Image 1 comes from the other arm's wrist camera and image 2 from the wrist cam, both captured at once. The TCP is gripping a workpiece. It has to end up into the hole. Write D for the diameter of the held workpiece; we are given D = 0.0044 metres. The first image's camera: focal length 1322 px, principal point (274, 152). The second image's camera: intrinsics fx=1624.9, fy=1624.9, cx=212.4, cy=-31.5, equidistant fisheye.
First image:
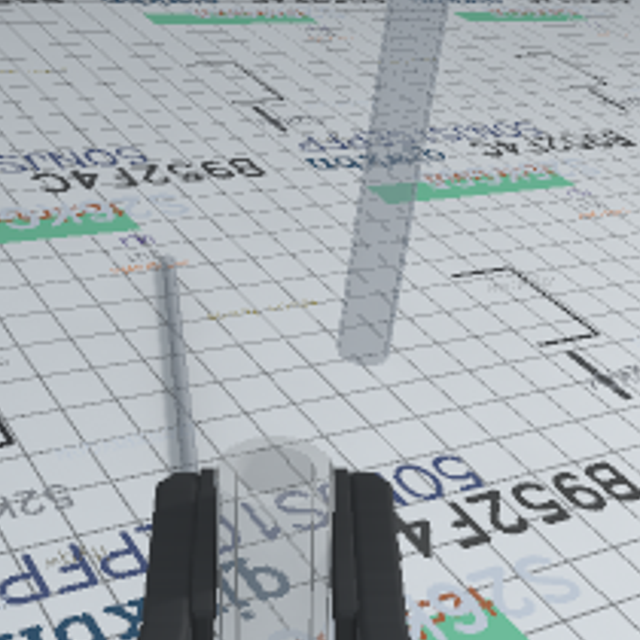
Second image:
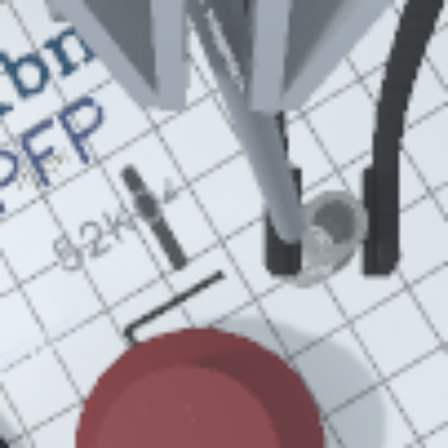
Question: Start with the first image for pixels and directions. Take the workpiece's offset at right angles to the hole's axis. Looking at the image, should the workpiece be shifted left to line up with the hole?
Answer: Yes
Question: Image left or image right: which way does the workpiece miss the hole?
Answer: Image right
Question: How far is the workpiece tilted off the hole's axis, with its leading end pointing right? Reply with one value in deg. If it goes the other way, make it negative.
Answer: -5.9
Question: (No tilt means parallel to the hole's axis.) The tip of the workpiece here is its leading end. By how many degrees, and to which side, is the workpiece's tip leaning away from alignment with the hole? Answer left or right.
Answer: 5.9 degrees, left
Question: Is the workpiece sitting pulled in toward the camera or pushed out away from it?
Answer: Pushed out away from the camera, 2.0 mm.
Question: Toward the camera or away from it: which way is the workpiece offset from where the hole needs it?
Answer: Away
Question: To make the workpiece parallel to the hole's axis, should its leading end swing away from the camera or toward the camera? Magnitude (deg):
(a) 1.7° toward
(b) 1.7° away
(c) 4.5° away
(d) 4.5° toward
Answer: d
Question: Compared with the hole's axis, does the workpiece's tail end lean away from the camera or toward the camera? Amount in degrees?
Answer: 4.5° toward
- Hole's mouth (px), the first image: (274, 469)
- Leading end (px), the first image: (362, 350)
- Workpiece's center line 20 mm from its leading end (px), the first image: (397, 134)
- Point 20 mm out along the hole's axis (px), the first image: (275, 257)
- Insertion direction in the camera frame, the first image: [0.00, 0.93, 0.37]
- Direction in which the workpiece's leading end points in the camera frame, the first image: [-0.10, 0.89, 0.45]
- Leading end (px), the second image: (291, 228)
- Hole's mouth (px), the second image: (335, 222)
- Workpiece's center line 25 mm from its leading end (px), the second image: (281, 198)
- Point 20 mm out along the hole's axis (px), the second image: (345, 211)
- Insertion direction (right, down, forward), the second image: [0.00, 0.23, 0.97]
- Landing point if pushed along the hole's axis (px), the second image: (288, 233)
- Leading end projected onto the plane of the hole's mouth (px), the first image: (359, 458)
